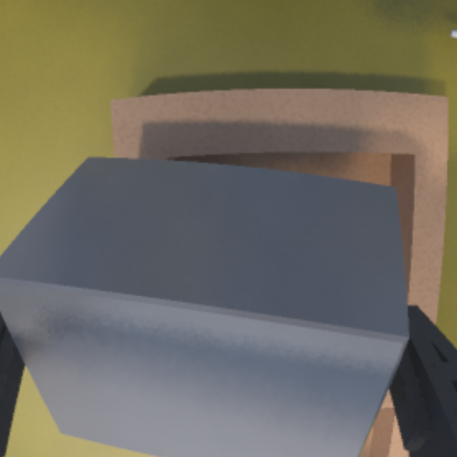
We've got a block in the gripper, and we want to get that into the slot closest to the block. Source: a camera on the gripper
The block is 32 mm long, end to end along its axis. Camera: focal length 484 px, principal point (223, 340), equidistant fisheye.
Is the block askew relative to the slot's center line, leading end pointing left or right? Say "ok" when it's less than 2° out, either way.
right

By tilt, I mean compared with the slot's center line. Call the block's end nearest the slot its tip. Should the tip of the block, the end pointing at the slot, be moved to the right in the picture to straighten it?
No

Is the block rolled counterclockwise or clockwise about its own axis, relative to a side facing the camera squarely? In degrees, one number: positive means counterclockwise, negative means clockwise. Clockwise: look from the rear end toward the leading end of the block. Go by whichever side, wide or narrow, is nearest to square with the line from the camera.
15

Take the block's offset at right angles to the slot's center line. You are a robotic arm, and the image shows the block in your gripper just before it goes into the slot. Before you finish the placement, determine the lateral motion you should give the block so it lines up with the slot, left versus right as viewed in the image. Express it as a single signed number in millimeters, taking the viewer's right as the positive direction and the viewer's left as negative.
+13 mm

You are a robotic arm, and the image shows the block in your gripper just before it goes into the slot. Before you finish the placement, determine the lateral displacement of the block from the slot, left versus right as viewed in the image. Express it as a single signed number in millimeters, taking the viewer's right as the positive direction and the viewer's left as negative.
-13 mm

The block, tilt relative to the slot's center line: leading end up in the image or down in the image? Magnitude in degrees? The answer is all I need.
24° up

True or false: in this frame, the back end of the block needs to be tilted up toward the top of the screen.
True

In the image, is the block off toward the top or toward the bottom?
Top

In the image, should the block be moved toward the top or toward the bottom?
Bottom

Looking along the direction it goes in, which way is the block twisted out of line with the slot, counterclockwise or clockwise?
It's twisted 5° clockwise out of line.
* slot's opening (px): (296, 243)
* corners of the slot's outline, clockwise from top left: (166, 157), (415, 154), (406, 323), (180, 333)
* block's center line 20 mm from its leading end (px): (206, 337)
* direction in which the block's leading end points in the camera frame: [0.22, -0.73, 0.65]

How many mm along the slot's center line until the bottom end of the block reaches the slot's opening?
Can't tell exactly from nearly end-on: about 7 to 18 mm. A side view would settle it.
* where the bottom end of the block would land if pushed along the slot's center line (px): (233, 239)
